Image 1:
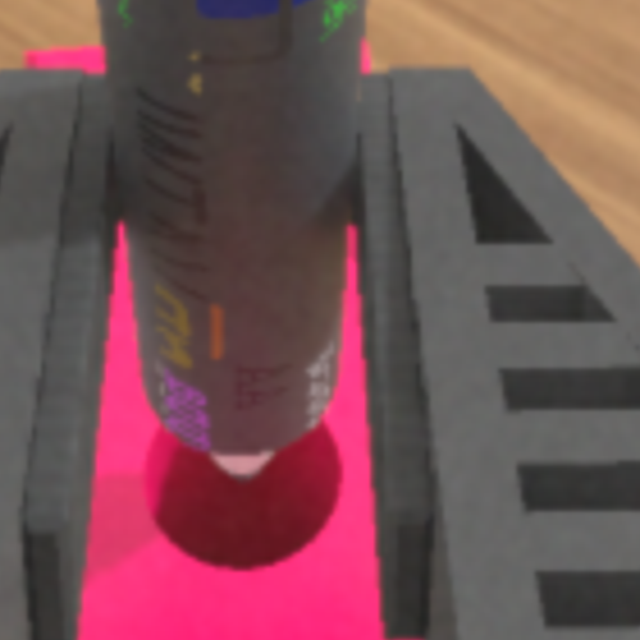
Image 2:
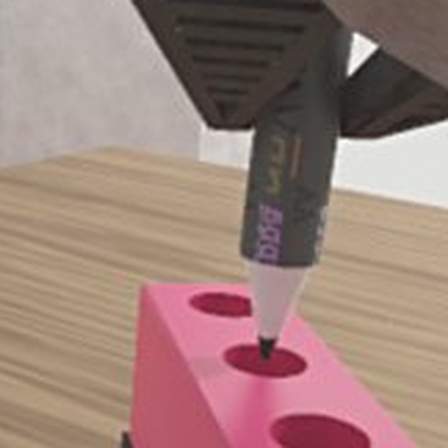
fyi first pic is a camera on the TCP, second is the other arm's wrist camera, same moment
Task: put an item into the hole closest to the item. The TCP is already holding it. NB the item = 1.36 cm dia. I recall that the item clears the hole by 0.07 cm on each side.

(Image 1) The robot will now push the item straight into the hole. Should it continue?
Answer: Yes. It's lined up and straight, so push it straight in.

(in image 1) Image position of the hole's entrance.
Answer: [243, 473]

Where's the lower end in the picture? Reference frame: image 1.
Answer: [242, 473]

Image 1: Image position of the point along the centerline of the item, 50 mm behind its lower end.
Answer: [235, 111]

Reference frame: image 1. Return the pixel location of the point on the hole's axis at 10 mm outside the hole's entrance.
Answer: [241, 417]

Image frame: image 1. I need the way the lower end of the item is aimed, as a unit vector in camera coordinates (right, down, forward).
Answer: [-0.06, 0.56, 0.83]

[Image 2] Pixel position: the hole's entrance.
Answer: [264, 360]

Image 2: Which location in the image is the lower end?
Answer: [264, 359]

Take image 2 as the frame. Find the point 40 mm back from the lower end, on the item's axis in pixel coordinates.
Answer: [296, 128]

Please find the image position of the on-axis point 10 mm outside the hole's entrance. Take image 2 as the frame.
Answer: [271, 306]

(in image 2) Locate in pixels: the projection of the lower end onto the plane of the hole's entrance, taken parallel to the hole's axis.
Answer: [264, 360]

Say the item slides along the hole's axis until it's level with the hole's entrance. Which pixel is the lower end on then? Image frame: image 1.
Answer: [242, 474]
